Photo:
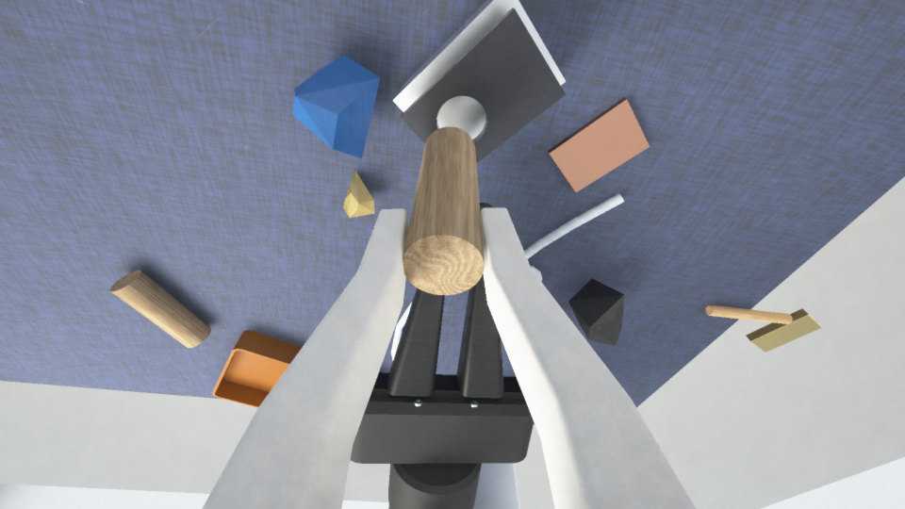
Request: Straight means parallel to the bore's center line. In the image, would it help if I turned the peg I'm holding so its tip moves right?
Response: No
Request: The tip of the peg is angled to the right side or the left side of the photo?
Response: It is angled to the right side.
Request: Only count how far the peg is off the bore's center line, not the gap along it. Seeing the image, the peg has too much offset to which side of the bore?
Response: The left
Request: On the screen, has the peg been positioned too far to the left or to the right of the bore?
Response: It has been positioned too far to the left.
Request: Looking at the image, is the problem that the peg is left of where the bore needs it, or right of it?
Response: It's left of it.
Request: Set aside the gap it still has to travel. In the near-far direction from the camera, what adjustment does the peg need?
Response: Move it nearer the camera.
